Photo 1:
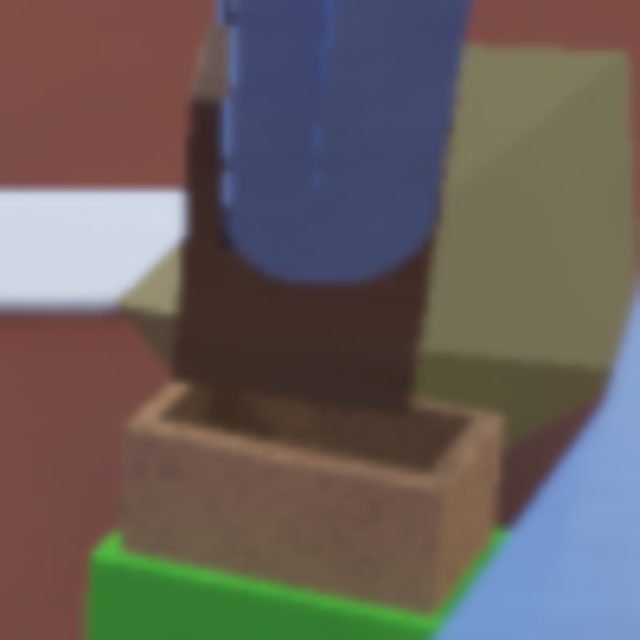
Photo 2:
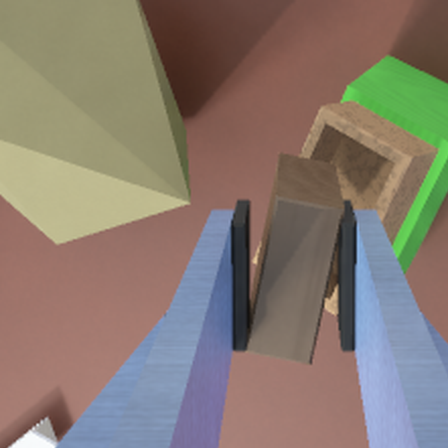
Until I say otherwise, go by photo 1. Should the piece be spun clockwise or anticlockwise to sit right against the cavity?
clockwise
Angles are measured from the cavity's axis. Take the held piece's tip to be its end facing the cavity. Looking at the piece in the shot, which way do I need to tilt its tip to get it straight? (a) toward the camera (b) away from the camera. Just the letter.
a
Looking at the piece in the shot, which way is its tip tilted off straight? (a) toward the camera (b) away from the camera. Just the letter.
b
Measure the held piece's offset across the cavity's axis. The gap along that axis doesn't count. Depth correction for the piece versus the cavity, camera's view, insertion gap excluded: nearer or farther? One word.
nearer
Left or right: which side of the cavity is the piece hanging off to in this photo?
left
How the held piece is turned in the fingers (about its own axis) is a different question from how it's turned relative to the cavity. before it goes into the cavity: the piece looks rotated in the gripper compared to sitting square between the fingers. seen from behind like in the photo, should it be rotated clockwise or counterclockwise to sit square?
counterclockwise
